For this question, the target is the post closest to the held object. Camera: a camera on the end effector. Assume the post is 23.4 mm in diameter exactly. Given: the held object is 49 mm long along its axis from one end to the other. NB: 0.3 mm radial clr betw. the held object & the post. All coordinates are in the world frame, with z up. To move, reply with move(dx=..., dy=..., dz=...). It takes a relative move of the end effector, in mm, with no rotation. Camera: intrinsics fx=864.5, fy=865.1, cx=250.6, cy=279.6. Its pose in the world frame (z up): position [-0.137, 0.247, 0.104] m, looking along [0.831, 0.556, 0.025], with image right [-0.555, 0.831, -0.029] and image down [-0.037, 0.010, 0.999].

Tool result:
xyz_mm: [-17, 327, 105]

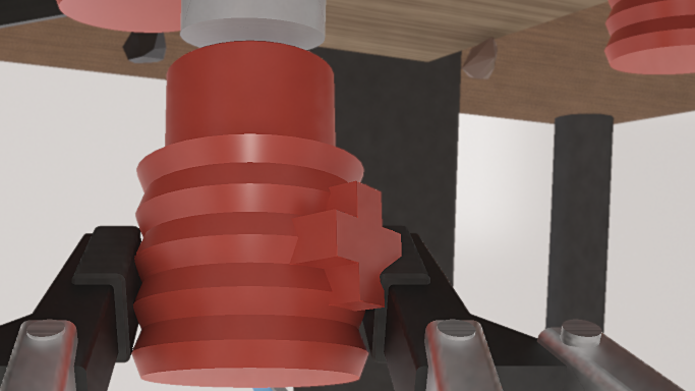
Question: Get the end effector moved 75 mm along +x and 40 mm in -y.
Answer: move(dx=75, dy=-40, dz=0)
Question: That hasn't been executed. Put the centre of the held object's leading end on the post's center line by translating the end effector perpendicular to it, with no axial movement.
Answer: move(dx=-2, dy=-1, dz=0)
